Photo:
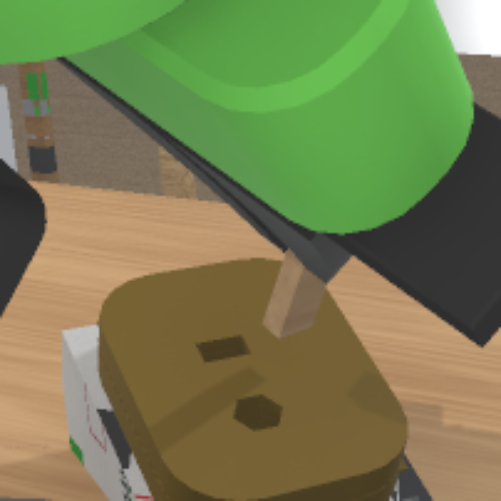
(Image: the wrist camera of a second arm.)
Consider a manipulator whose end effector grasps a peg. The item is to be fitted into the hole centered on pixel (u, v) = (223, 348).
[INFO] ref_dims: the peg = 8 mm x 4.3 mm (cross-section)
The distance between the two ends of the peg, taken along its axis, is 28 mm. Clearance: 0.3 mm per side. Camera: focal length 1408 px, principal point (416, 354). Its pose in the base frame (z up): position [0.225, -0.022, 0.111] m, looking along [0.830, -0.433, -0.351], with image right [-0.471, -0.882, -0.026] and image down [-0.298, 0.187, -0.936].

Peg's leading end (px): (287, 325)
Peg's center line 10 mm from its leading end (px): (302, 279)
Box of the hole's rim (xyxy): [195, 335, 251, 362]
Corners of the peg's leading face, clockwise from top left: (262, 323), (295, 311), (311, 326), (278, 338)
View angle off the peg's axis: 54 degrees
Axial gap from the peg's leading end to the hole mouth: 8 mm
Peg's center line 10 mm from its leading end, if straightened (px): (293, 280)
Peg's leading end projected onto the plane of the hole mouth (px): (282, 357)
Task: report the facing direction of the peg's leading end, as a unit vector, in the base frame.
[0.41, 0.17, -0.90]
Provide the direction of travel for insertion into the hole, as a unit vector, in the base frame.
[0.41, 0.00, -0.91]
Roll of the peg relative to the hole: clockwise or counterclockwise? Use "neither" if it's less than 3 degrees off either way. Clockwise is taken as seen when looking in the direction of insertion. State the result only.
Counterclockwise
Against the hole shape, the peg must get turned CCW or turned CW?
CW
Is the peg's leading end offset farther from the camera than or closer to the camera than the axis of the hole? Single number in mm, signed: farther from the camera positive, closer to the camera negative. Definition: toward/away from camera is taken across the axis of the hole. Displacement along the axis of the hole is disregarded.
0
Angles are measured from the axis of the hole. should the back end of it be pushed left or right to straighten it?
left
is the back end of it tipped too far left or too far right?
right
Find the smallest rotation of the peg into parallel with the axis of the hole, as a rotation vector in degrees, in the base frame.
[-9, 0, -4]
